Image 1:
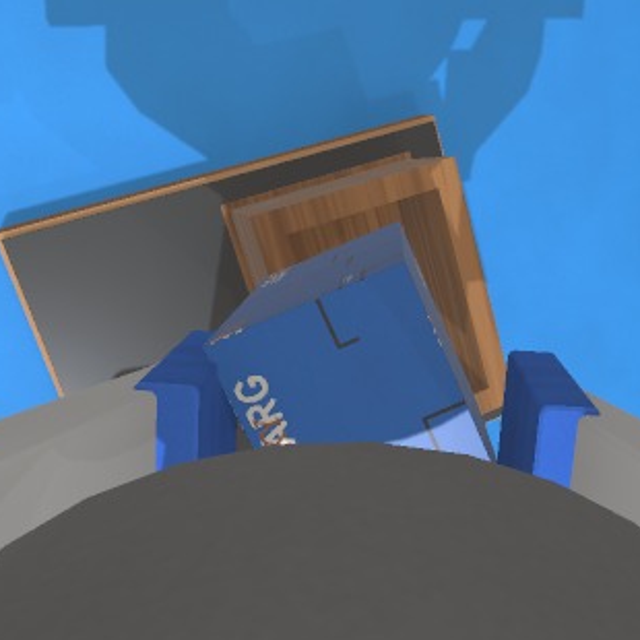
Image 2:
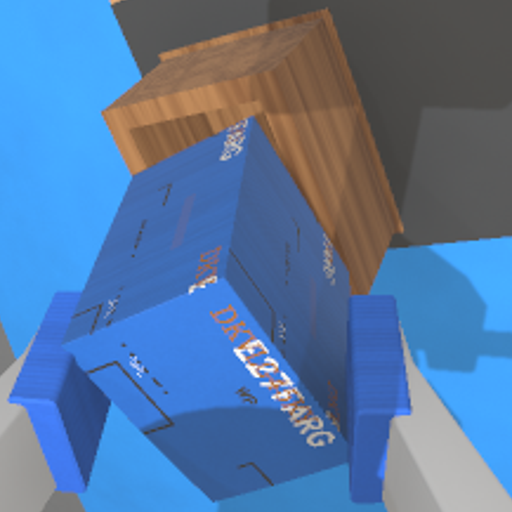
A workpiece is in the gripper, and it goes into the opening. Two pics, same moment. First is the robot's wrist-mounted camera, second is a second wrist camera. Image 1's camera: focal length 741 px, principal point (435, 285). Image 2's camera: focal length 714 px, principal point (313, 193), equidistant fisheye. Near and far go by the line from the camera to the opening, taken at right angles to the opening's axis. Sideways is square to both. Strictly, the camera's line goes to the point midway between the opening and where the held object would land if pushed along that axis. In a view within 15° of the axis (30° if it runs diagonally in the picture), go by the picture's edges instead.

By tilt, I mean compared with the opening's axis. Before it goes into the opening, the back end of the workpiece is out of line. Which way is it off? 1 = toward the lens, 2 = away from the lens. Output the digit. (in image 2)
1
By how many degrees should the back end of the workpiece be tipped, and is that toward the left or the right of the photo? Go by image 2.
14°, toward the left.
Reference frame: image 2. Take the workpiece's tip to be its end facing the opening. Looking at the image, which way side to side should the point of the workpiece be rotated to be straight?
Right
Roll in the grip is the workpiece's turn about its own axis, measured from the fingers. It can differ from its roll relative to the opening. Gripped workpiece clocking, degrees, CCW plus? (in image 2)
+27°
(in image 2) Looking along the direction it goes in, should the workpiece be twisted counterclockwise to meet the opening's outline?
No.
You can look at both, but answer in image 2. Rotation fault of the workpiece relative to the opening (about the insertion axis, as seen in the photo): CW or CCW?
CCW
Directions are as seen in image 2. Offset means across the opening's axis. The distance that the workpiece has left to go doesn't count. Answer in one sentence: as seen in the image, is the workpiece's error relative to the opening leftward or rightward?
Its error is rightward.
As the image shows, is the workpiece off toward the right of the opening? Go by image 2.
Yes
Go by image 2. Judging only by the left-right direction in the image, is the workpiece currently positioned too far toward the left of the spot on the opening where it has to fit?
No
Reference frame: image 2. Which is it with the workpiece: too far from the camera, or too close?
Too close to the camera, 8.1 mm.
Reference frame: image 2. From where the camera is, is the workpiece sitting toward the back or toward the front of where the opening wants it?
front
